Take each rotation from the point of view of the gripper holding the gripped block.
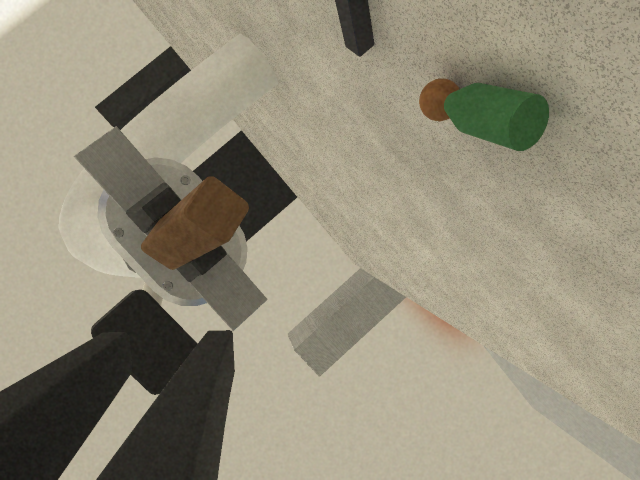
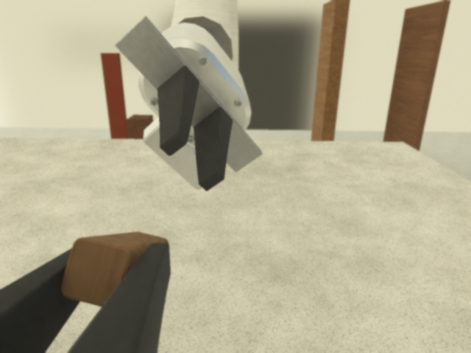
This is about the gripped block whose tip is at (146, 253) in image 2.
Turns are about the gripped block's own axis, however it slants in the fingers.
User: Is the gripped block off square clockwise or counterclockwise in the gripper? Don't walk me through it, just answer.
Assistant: Clockwise
